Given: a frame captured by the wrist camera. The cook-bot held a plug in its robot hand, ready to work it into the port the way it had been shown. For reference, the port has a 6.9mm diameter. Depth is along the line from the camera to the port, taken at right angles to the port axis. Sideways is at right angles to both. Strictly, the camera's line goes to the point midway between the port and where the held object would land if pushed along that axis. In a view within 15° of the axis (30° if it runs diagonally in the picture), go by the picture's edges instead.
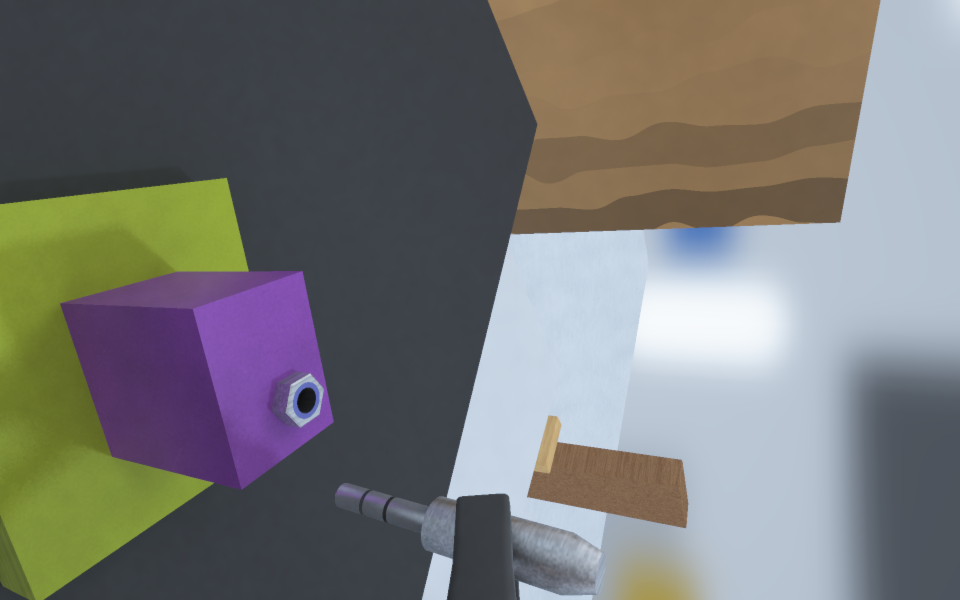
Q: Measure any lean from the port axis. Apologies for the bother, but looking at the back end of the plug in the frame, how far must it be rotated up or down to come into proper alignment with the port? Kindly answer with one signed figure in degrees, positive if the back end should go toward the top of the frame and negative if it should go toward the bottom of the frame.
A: +2.8°

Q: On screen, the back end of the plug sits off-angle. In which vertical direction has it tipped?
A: Down

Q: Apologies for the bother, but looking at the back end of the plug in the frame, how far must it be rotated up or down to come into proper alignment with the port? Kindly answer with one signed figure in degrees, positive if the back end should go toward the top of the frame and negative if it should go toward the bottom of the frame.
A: +2.8°

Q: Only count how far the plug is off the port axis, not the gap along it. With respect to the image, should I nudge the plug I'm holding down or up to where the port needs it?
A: up

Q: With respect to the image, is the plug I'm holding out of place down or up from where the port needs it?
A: down

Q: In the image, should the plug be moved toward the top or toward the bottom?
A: Top

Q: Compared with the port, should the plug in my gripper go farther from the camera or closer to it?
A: It should go closer to the camera.
